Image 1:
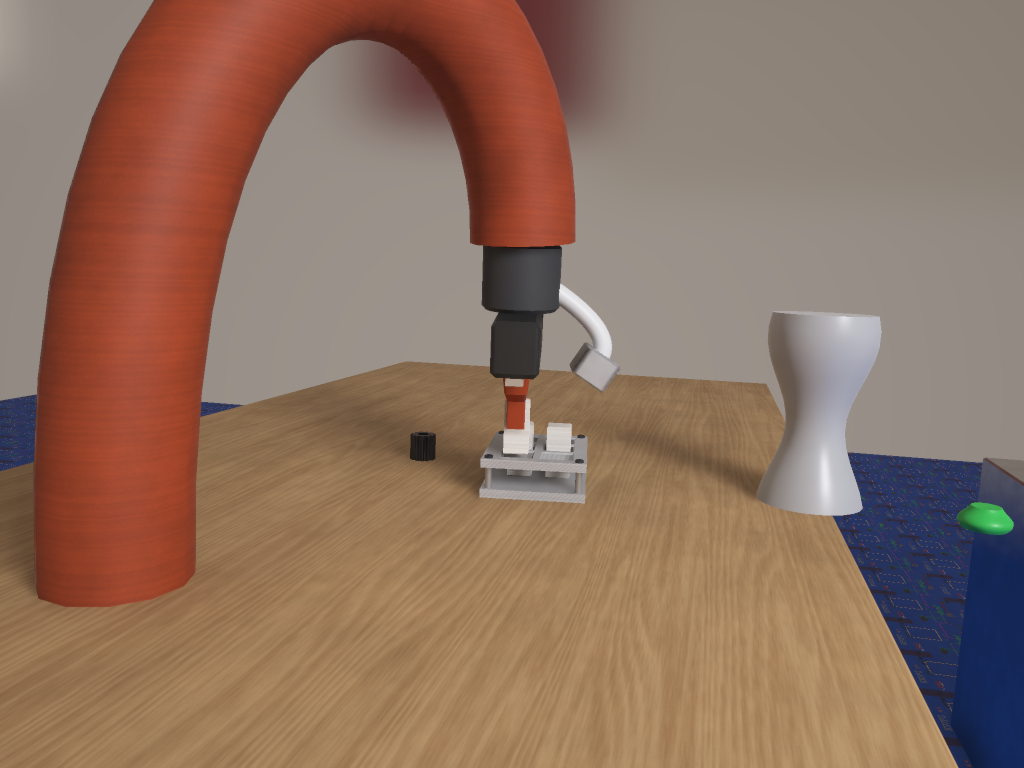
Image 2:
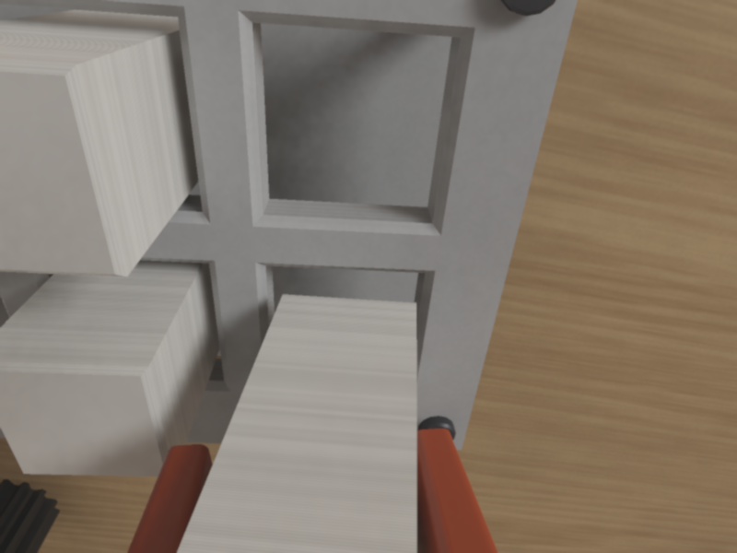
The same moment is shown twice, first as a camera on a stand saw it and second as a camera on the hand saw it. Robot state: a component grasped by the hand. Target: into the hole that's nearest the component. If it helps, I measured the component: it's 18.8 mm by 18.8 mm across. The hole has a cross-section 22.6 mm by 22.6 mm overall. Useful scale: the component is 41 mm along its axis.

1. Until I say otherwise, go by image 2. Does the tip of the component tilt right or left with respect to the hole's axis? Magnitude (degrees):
6° right

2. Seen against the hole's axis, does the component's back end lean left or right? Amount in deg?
6° left
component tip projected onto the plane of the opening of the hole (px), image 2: [349, 342]
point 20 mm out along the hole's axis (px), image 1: [518, 428]

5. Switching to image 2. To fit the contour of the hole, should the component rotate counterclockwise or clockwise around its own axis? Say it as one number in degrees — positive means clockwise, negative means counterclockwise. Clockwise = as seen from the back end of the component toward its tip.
3

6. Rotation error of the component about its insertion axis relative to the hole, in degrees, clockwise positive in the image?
-3
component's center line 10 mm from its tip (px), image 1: [516, 439]
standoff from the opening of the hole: 1 mm
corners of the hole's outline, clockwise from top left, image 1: [504, 450], [533, 451], [531, 458], [501, 456]
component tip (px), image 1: [516, 452]
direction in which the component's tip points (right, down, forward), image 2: [0.08, -0.54, 0.84]
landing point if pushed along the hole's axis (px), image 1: [516, 454]
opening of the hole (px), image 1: [517, 454]
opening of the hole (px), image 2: [342, 336]
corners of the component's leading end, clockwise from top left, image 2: [288, 295], [411, 303], [404, 392], [296, 384]
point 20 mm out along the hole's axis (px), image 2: [338, 445]

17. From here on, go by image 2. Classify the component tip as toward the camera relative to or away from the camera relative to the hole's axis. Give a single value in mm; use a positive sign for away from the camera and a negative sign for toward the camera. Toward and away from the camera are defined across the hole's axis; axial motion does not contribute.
1
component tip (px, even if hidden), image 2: [349, 346]

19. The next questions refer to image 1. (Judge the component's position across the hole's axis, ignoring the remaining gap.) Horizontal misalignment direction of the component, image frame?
left

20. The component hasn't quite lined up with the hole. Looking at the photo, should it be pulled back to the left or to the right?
It should be pulled back to the right.
